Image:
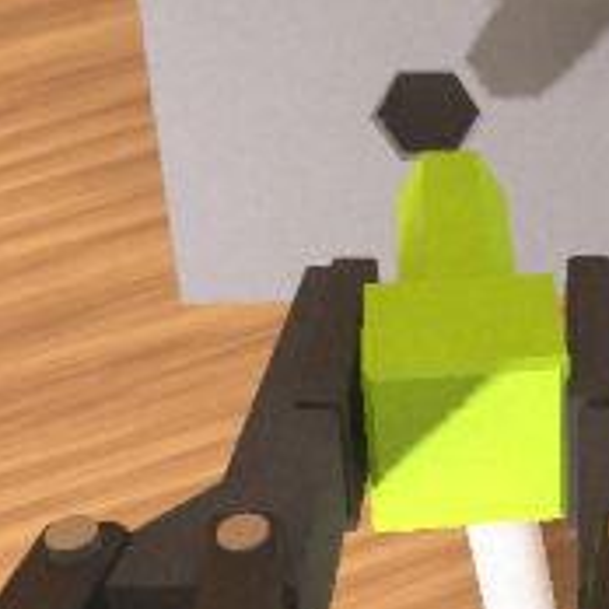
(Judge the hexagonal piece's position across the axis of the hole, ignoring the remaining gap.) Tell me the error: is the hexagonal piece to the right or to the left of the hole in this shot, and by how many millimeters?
To the right, 4 millimeters

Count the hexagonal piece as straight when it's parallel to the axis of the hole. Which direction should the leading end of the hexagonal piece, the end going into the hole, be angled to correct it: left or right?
right

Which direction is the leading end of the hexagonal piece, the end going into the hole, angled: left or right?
left

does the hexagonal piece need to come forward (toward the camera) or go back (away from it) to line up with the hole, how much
forward, 1 mm

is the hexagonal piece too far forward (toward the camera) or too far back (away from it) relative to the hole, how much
too far back, 1 mm
